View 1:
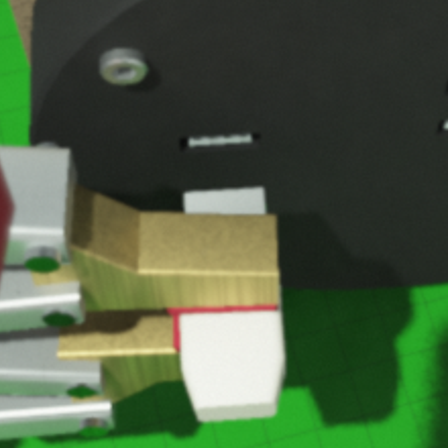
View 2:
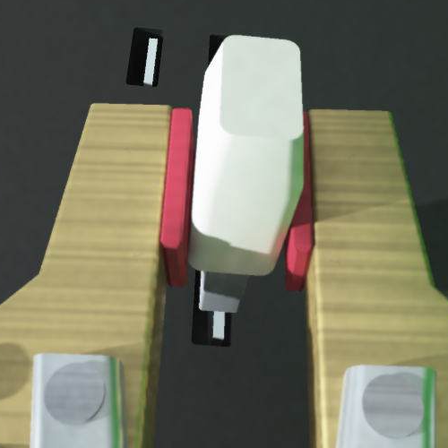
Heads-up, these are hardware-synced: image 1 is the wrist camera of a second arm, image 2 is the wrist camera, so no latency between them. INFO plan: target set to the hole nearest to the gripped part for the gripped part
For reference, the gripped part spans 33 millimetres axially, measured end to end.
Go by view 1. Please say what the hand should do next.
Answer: It's lined up and straight, so push it straight in.
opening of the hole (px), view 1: (220, 143)
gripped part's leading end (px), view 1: (224, 195)
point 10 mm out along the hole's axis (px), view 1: (223, 201)
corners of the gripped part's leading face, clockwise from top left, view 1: (184, 191), (264, 186), (264, 199), (185, 204)
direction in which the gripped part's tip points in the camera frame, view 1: [-0.08, -0.87, 0.49]
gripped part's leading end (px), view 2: (220, 264)
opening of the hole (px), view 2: (213, 297)
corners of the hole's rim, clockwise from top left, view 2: (196, 252), (234, 255), (231, 347), (191, 344)
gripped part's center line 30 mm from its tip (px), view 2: (255, 109)
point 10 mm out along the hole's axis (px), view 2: (221, 262)
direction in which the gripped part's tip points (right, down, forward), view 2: [-0.10, 0.62, 0.78]
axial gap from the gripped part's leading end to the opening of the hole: 9 mm
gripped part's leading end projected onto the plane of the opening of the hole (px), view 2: (213, 296)
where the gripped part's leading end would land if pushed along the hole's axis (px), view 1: (221, 143)
